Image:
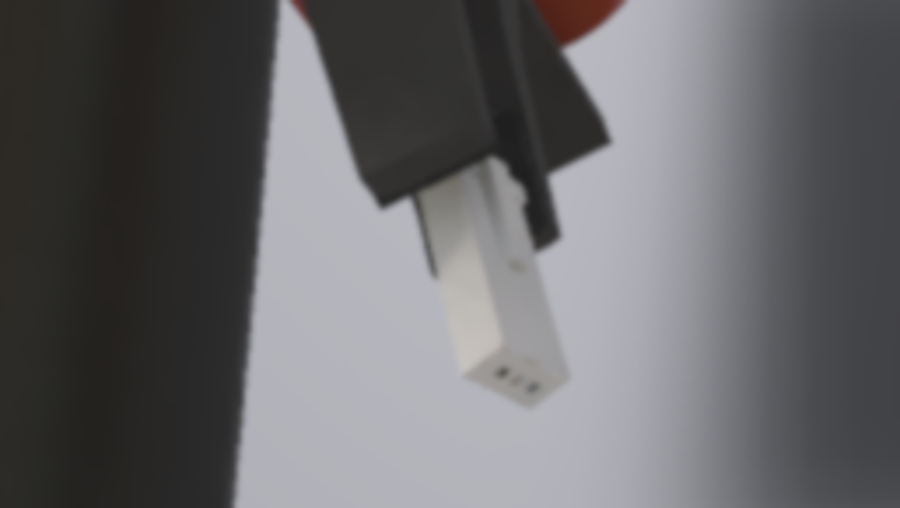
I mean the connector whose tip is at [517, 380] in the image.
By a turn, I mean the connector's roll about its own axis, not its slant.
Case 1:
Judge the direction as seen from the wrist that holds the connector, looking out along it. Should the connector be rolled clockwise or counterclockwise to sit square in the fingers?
Counterclockwise
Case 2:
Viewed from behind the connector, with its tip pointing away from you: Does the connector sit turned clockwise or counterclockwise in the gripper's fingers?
Clockwise
